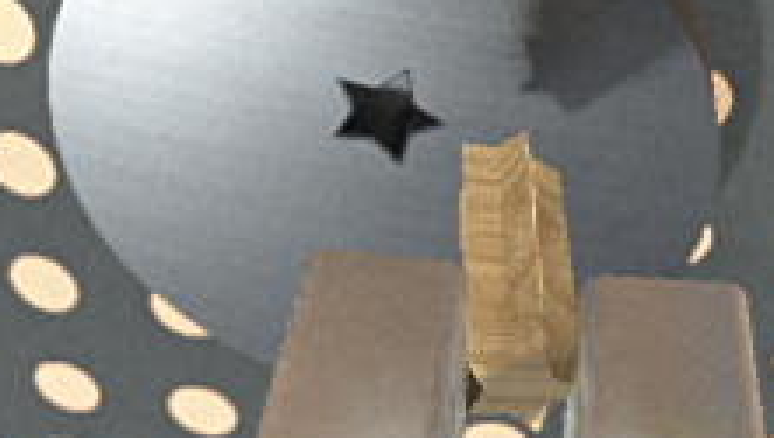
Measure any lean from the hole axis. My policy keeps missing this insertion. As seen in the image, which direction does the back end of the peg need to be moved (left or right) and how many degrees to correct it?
Left, 6 degrees
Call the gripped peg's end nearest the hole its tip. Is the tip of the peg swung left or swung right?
It's swung left.
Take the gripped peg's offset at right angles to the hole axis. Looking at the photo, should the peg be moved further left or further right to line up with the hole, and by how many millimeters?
Further left, 11.4 mm
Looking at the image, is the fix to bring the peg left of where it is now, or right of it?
The fix is to bring it left.
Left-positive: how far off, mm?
-11.4 mm
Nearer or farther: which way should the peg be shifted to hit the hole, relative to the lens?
Farther
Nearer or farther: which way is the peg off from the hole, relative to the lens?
Nearer
